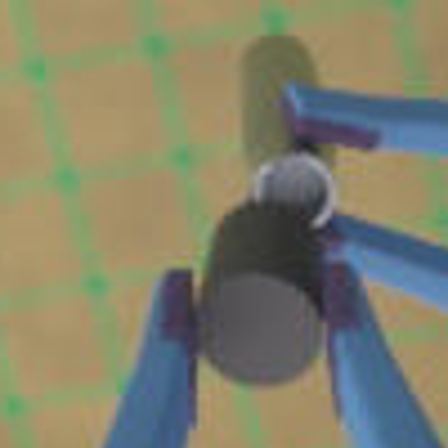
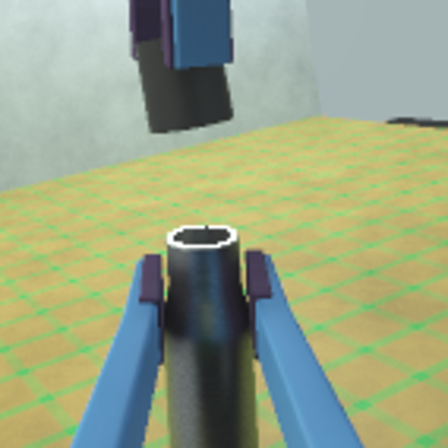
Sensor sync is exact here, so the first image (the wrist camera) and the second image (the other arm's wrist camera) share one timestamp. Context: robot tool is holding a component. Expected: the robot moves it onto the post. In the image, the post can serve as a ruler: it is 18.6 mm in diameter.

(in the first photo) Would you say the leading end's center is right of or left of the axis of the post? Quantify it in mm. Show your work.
Leading end at (267, 251), post at (295, 194)
Gap along the axis ≈ 26.6 mm
Pushed straight on, it lands at (262, 189)
Its miss has a component of 32.4 px left
Scale that way ≈ 4.51 px/mm
Offset = 32.4 / 4.51 = 7.2 mm
Answer: Left, 7.2 mm

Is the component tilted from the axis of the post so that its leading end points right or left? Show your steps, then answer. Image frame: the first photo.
Leading end at (267, 251)
20 mm back along its center line: (259, 318)
If it were straight, that would be at (272, 309)
The difference has a component of 14.6 px left
At about 5.59 px/mm, that's 14.6 / 5.59 = 2.6 mm
Its tail end leans asin(2.6 / 20) = 7° that way, so its leading end points right
Answer: Right

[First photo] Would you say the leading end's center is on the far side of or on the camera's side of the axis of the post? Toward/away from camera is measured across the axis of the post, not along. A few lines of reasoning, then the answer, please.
The first photo: leading end at (267, 251), post at (295, 194)
The second photo: leading end at (191, 124), post at (202, 235)
Let g be the gap along the axis, d the offset away from the first photo's camera, and s the offset to the right in the first photo
s ≈ -7.2 mm
In the first photo it looks 9.8 mm out along the axis: 0.44 g + 0.9 d + 0.03 s = 9.8
In the second photo it looks 27.6 mm out along the axis: 0.95 g - 0.13 d - 0.28 s = 27.6
Solving: g = 26.7 mm, d = -1.9 mm
Answer: Camera's side
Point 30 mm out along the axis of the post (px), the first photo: (306, 265)
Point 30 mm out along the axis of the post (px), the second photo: (195, 116)
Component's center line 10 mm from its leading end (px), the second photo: (185, 87)
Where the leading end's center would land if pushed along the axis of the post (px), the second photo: (197, 226)
